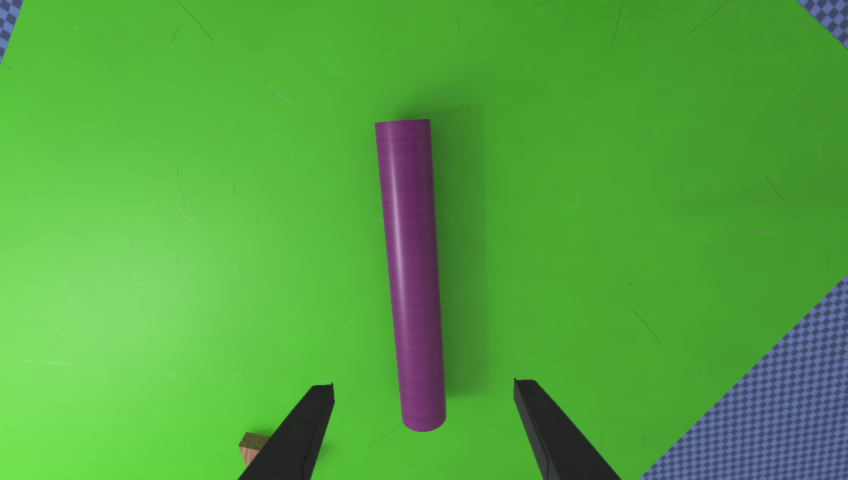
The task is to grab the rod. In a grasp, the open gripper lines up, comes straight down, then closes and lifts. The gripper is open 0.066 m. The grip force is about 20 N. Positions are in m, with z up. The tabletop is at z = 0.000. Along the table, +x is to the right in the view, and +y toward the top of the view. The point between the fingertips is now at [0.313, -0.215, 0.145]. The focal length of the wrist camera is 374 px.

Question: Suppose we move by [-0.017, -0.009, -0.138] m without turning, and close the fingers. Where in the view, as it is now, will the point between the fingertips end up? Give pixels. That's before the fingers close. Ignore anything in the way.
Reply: [397, 278]

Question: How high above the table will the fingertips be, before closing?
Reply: 0.008 m

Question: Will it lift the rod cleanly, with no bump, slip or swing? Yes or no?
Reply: Yes

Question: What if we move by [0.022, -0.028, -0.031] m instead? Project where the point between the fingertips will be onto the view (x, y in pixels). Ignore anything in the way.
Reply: [469, 397]

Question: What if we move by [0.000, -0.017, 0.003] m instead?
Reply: [424, 434]

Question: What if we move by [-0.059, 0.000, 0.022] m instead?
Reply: [234, 438]
